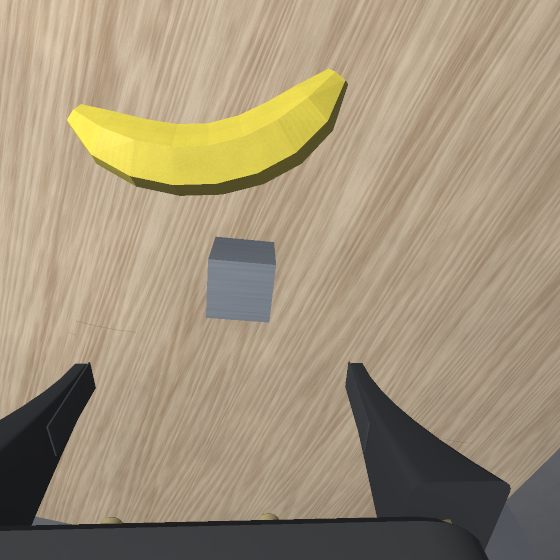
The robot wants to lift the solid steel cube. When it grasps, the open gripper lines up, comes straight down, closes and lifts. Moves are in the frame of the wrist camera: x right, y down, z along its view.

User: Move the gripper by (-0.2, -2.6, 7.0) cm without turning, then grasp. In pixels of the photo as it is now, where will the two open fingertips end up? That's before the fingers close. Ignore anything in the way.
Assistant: (149, 299) and (322, 300)

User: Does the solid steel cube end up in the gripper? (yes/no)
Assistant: yes
